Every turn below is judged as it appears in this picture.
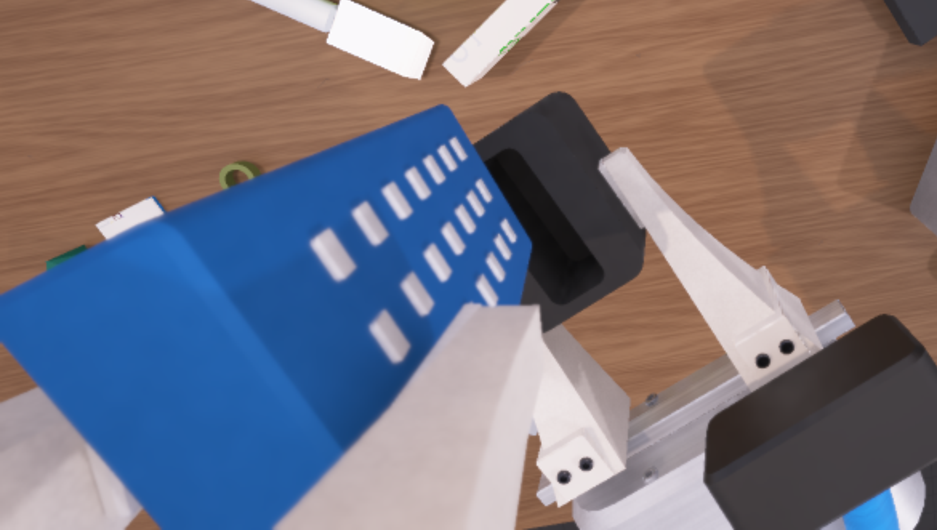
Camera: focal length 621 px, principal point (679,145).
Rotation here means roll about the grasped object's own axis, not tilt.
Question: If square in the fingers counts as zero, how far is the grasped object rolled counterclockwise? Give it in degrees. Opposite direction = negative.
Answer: 26
